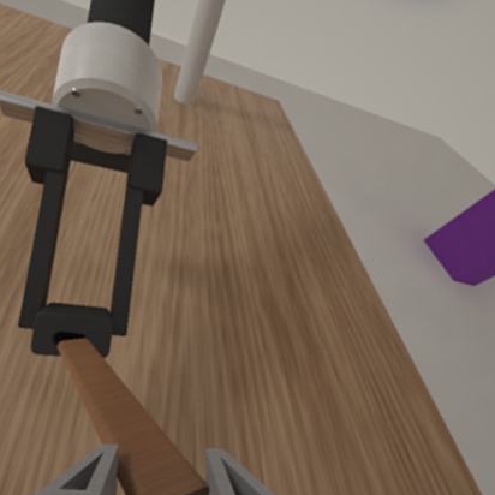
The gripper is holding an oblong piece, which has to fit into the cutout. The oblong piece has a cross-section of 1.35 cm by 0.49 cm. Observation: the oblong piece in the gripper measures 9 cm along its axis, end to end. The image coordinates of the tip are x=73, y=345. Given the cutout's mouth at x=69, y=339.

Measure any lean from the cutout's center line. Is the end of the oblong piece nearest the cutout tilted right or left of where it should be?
left
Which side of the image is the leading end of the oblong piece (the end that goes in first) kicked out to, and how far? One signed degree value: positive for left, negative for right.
14°
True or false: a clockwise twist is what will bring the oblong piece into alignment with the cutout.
True
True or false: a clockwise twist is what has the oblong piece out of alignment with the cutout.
False
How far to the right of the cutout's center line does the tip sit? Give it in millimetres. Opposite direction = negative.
2.3
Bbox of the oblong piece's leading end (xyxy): [57, 338, 89, 351]
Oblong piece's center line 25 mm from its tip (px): x=87, y=366
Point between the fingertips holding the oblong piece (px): x=161, y=471
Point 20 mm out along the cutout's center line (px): x=66, y=353
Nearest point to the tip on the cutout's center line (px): x=68, y=345
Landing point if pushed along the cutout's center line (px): x=75, y=339
